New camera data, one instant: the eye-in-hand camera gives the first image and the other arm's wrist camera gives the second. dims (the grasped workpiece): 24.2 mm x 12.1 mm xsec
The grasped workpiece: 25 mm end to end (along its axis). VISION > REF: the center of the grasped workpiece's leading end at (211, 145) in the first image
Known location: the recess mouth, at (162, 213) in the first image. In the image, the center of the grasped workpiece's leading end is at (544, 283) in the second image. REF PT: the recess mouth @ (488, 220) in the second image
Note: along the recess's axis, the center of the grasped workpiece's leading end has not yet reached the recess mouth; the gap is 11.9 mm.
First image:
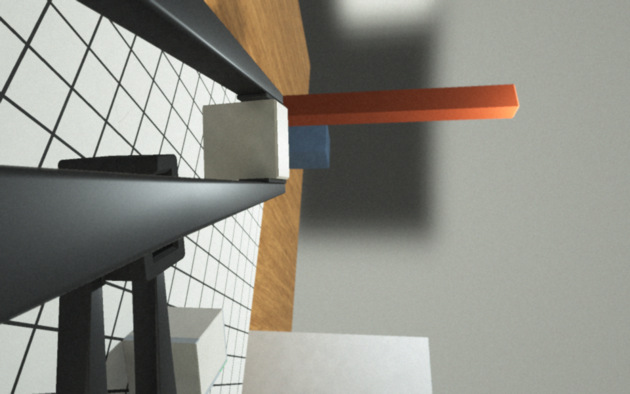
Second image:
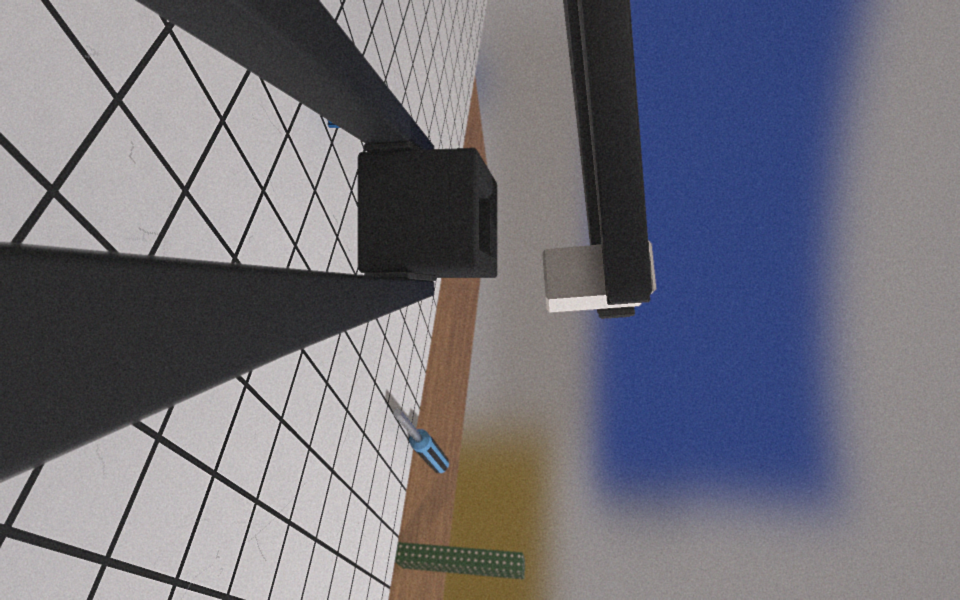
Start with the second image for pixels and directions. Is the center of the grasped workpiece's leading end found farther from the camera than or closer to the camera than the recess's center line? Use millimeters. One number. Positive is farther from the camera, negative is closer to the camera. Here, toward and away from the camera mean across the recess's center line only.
19.6

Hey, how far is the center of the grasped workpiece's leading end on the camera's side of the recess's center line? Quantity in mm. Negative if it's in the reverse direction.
-19.6

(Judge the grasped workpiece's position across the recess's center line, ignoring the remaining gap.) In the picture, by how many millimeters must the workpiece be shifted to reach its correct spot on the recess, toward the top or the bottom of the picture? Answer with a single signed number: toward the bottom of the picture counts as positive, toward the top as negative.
-15.1 mm

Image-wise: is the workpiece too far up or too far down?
Too far down

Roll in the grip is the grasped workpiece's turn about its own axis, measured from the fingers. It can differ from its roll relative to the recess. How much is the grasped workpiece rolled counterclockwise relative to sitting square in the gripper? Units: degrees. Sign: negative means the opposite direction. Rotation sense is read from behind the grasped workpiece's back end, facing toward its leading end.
0.0

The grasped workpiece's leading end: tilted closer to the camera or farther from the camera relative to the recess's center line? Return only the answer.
Closer

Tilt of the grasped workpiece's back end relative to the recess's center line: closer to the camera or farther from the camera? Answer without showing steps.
Farther

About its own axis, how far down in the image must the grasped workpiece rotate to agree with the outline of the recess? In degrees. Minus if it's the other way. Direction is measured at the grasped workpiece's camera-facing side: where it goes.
8.7

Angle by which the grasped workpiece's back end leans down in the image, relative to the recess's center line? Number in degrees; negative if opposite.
-4.2

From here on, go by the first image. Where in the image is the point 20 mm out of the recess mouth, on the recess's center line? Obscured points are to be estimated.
(223, 213)

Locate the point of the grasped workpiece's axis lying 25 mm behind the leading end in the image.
(281, 141)

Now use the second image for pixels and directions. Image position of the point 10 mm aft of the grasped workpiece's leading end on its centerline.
(584, 280)

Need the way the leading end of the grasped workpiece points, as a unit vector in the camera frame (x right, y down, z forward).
[-0.99, 0.08, 0.12]

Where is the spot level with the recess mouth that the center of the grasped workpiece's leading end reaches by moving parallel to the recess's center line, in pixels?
(498, 283)

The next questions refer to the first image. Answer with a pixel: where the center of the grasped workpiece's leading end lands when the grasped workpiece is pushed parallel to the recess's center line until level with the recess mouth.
(178, 146)

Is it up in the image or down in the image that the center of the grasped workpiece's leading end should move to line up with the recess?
Down

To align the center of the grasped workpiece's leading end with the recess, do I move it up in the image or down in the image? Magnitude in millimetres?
Down, 22.0 mm
